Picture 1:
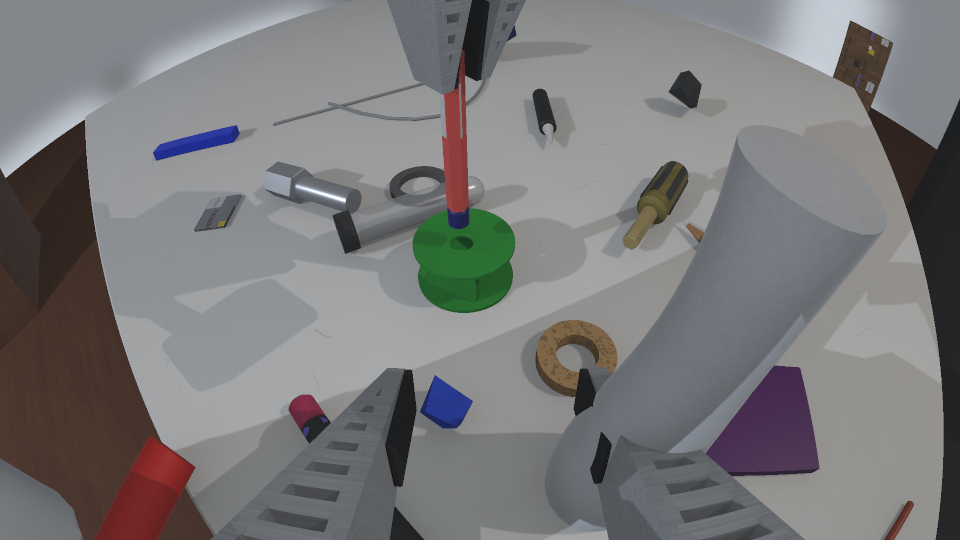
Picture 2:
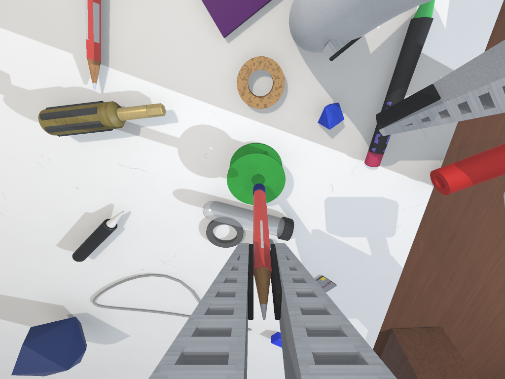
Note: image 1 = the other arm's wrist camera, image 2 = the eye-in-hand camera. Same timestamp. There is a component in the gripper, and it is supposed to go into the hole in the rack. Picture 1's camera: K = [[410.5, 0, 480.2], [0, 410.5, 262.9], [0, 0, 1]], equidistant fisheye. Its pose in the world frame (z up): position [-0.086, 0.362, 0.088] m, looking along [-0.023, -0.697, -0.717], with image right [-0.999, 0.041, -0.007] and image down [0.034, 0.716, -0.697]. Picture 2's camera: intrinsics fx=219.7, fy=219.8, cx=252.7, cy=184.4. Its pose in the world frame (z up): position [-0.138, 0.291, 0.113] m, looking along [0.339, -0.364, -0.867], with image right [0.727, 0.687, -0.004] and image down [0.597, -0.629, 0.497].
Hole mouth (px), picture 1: [462, 241]
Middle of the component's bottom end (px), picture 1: [458, 223]
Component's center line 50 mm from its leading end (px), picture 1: [452, 107]
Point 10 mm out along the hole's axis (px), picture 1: [461, 223]
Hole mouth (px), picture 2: [257, 180]
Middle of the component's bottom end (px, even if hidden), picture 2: [259, 187]
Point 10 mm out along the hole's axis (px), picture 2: [258, 187]
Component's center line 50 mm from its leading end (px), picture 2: [261, 239]
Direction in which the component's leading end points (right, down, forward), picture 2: [0.00, -0.50, 0.87]
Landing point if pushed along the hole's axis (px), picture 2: [258, 181]
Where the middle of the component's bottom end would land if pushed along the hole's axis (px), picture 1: [459, 242]
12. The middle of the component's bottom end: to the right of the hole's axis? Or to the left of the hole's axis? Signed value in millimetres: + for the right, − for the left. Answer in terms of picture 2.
1
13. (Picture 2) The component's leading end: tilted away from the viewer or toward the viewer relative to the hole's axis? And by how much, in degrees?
0 degrees
